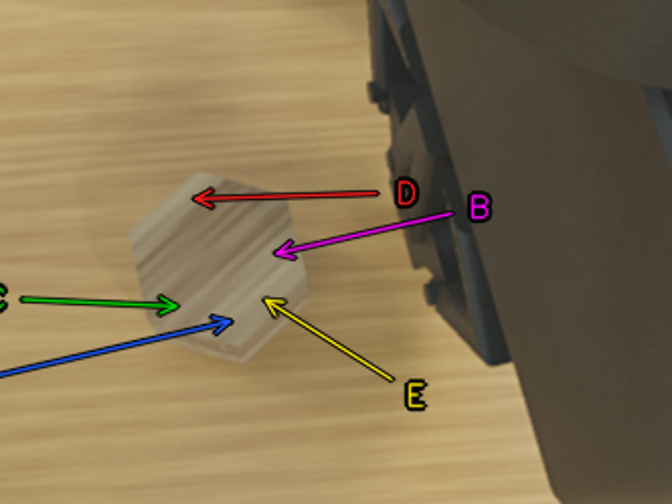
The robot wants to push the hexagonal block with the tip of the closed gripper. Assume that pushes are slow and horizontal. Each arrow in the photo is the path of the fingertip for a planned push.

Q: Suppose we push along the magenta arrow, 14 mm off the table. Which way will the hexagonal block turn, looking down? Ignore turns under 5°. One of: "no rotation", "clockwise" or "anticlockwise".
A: no rotation

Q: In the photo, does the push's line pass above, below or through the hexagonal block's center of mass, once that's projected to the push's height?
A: Through it

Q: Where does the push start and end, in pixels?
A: From [451, 213] to [276, 253]
